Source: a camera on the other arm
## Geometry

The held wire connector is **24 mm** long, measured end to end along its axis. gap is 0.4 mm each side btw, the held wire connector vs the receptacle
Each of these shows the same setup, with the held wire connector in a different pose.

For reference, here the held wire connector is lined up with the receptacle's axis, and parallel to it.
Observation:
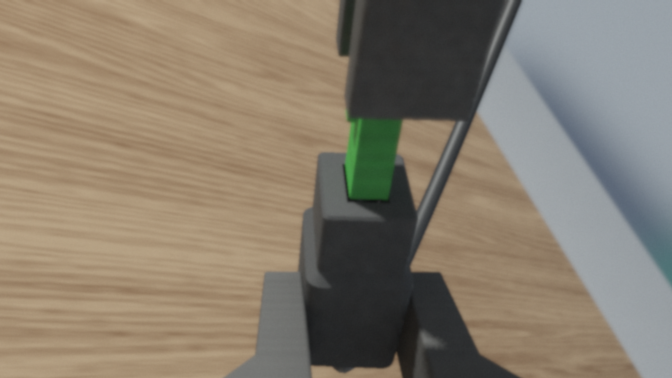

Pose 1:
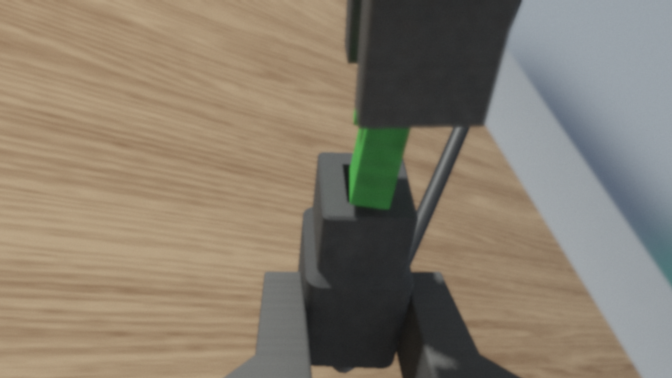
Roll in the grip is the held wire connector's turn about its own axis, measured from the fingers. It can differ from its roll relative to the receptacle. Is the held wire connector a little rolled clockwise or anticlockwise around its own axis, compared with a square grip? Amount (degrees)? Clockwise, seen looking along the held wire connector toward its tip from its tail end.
5° clockwise

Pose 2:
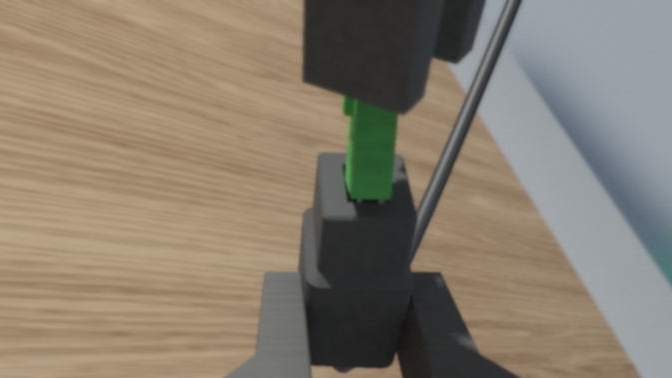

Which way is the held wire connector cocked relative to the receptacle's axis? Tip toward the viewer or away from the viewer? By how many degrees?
19° toward

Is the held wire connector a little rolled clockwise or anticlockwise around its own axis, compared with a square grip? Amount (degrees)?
34° anticlockwise
